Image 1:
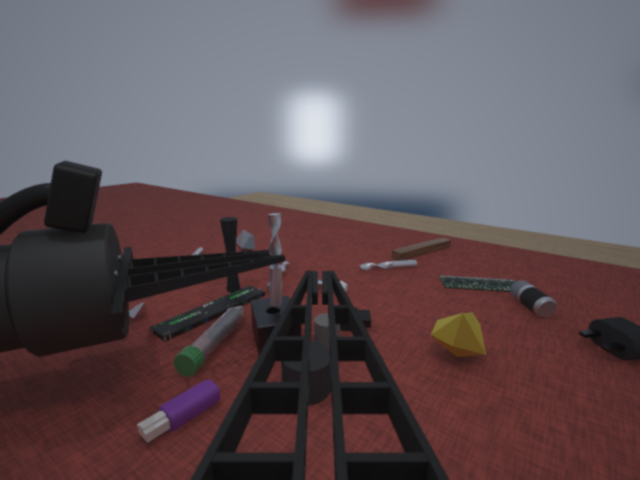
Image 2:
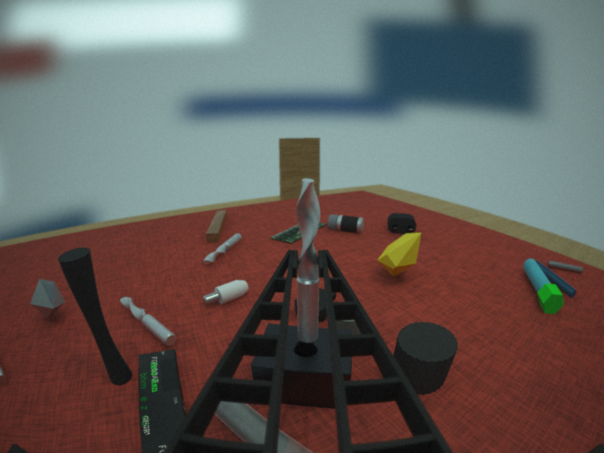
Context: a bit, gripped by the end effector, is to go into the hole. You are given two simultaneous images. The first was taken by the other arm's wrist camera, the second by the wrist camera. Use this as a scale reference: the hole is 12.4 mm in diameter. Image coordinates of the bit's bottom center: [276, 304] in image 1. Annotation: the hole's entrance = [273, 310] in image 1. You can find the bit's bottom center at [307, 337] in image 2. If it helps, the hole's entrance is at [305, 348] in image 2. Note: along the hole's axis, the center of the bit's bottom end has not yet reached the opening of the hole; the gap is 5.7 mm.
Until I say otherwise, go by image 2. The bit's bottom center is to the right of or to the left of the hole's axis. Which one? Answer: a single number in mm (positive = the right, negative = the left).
1.2

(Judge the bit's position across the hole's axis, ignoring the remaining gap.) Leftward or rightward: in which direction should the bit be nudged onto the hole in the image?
Leftward

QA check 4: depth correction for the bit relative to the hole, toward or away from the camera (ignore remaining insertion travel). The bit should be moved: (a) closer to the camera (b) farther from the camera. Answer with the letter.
a

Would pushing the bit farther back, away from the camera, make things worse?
Yes
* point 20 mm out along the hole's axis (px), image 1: [272, 290]
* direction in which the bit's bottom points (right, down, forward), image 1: [-0.02, 0.95, 0.30]
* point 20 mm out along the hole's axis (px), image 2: [305, 319]
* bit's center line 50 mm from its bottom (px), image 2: [307, 253]
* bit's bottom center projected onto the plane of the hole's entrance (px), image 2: [307, 345]
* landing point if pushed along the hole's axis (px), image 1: [276, 310]
